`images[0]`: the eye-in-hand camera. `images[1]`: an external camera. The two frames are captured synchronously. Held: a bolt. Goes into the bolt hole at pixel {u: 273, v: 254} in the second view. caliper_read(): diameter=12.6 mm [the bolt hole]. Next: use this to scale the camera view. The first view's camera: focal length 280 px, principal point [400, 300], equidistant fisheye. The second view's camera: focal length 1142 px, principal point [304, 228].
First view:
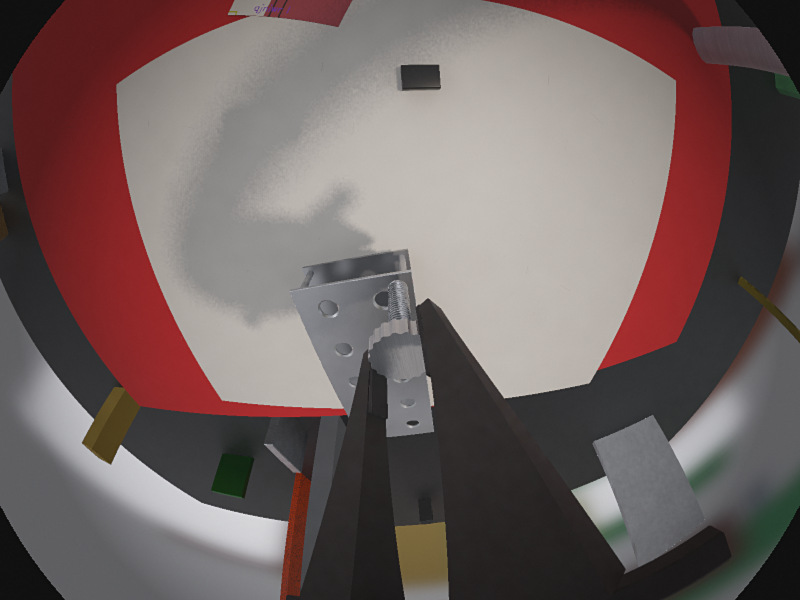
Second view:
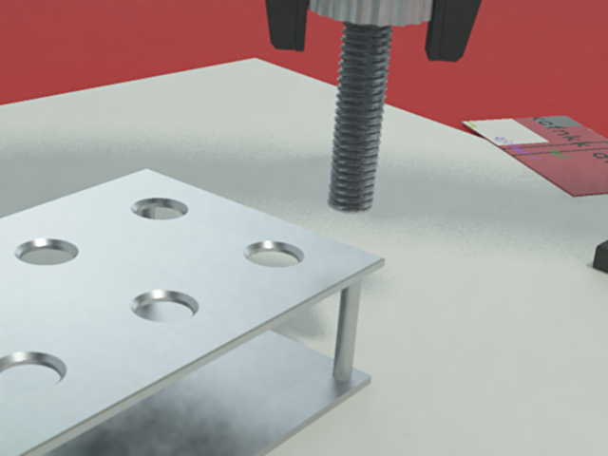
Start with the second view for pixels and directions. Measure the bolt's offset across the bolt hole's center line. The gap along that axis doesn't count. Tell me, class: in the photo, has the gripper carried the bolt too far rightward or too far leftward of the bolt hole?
It has carried it too far rightward.
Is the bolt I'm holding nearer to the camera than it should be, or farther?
It's farther than it should be.
